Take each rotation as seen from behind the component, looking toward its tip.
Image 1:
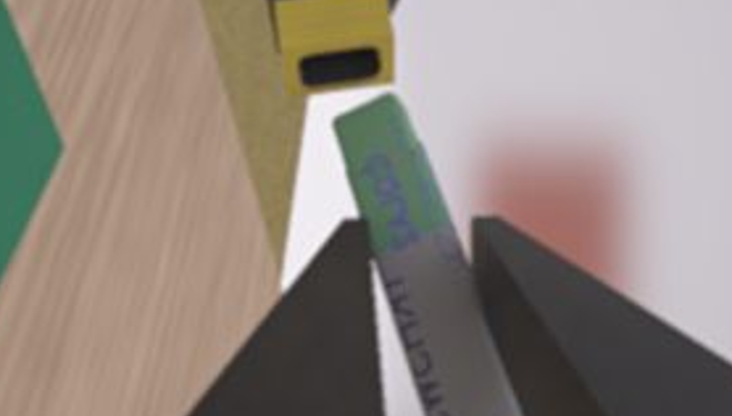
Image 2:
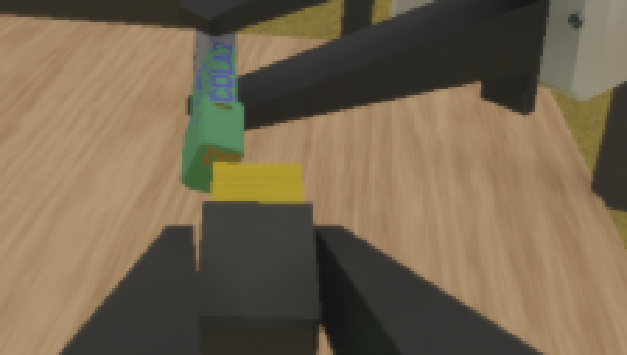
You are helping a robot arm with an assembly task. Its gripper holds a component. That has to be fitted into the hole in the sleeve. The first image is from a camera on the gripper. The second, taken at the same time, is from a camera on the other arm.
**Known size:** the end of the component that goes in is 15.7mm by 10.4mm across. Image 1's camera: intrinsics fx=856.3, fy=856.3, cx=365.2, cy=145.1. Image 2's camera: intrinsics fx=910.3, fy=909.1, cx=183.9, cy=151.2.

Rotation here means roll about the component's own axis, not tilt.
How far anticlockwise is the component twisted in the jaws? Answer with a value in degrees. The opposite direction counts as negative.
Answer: 21.4
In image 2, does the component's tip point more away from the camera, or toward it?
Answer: toward
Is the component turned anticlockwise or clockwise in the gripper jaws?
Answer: anticlockwise
